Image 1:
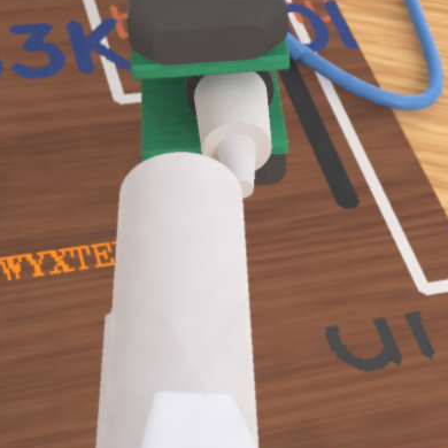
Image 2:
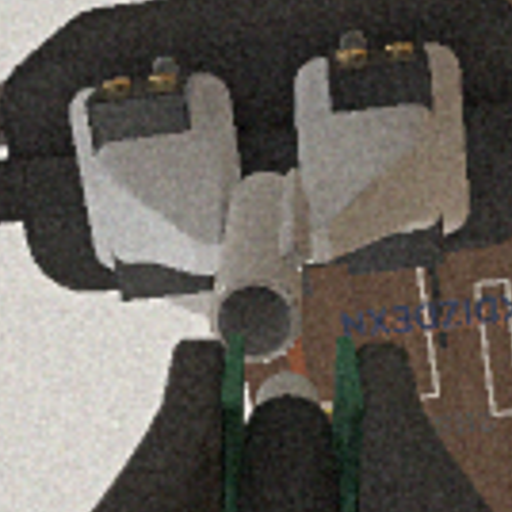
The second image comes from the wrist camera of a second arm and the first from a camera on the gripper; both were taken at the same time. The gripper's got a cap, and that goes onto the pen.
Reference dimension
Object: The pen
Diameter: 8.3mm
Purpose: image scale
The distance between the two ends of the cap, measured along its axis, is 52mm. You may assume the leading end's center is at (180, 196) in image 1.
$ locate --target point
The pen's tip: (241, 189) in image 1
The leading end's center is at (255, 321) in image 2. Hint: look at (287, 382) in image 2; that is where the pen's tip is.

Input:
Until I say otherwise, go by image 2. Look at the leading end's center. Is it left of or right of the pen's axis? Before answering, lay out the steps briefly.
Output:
Leading end at (255, 321), pen at (287, 382)
Gap along the axis ≈ 5.0 mm
Pushed straight on, it lands at (254, 334)
Its miss has a component of 33.2 px left
Scale that way ≈ 8.18 px/mm
Offset = 33.2 / 8.18 = 4.1 mm
Final answer: Left
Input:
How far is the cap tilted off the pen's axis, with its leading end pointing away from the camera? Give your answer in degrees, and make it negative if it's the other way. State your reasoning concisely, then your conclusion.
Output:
Leading end at (255, 321)
50 mm back along its center line: (266, 211)
If it were straight, that would be at (260, 221)
The difference has a component of 10.2 px closer to the camera
At about 6.13 px/mm, that's 10.2 / 6.13 = 1.7 mm
Its back end leans asin(1.7 / 50) = 2° that way, so its leading end points farther from the camera
Final answer: 2
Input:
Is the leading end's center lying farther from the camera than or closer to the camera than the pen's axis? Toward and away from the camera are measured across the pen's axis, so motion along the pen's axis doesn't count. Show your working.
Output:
Image 2: leading end at (255, 321), pen at (287, 382)
Image 1: leading end at (180, 196), pen at (241, 189)
Let g be the gap along the axis, d the offset away from image 2's camera, and s the offset to the right in image 2
s ≈ -4.1 mm
In image 2 it looks 7.7 mm out along the axis: 0.36 g - 0.93 d - 0.03 s = 7.7
In image 1 it looks 0.0 mm out along the axis: 0.67 g + 0.06 d + 0.74 s = 0.0
Solving: g = 5.1 mm, d = -6.2 mm
Final answer: Closer
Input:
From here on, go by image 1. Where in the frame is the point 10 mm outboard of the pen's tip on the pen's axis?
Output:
(249, 259)
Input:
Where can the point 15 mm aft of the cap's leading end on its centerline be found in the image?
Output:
(180, 317)
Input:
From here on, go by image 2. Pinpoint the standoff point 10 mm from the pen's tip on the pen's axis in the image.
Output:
(286, 354)
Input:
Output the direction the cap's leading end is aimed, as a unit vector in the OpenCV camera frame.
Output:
[-0.03, 0.41, -0.91]
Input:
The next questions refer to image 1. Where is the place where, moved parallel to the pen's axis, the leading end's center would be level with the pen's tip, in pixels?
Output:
(179, 162)
